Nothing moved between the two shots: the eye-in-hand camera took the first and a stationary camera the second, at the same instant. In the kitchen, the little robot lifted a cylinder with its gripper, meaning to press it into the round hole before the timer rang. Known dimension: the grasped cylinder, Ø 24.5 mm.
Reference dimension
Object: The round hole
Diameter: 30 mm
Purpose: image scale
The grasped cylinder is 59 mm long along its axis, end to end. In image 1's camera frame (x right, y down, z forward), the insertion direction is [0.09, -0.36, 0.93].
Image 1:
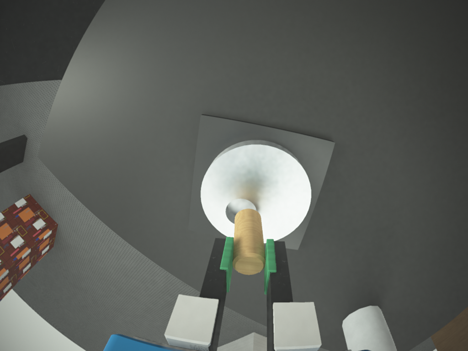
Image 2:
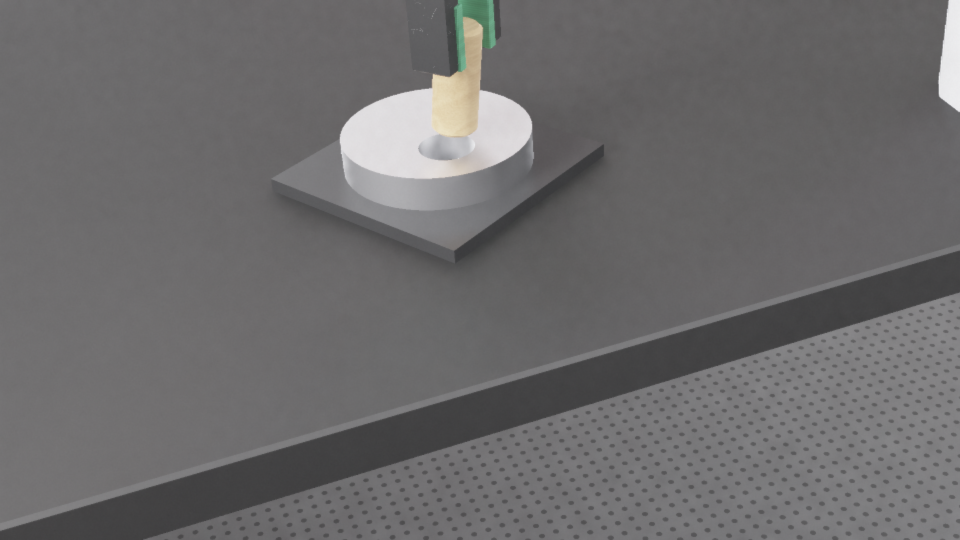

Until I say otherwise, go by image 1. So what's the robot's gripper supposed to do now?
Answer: Swing the cylinder's tail end 4 degrees to the left and 5 degrees nearer to the camera, pivoting on its tip. Shift the cylinder 7.2 mm to the left. Then guide it straight in.
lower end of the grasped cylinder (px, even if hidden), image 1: (248, 218)
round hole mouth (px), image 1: (240, 212)
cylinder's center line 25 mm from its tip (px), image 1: (248, 236)
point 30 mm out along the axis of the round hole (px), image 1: (238, 230)
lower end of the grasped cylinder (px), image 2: (454, 128)
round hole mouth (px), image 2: (446, 146)
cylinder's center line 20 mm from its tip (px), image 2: (455, 94)
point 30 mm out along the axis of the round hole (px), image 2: (442, 95)
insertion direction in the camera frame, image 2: [0.06, 0.83, 0.56]
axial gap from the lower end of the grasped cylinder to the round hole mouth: 7.4 mm
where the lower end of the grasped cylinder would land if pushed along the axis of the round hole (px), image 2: (455, 141)
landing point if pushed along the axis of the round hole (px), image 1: (248, 214)
